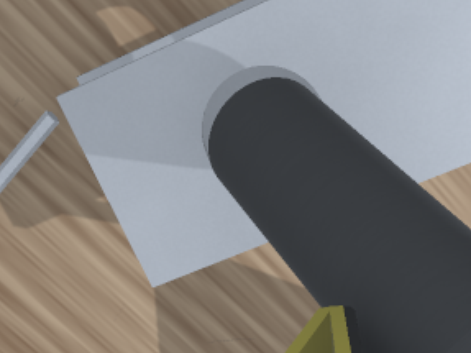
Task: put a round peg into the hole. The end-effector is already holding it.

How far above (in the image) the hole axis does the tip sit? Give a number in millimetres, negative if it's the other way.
1.5
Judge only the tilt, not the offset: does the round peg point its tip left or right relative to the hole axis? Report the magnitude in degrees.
Left, 23°
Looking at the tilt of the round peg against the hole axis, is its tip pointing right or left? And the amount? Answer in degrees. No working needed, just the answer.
Left, 23°
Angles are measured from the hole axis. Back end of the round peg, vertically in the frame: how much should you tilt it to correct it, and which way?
10°, up
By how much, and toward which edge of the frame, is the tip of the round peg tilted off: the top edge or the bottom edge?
10° toward the top edge
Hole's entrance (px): (264, 131)
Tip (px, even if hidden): (263, 135)
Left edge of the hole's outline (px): (201, 130)
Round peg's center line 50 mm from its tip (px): (379, 256)
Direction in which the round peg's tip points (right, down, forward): [-0.36, -0.59, 0.73]
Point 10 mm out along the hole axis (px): (264, 143)
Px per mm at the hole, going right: 4.7
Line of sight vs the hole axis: 13°
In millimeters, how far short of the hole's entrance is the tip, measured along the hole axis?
Can't tell exactly from nearly end-on: probably 0 to 15 mm. A side view would help.
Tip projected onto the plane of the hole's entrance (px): (264, 124)
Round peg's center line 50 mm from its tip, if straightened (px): (259, 213)
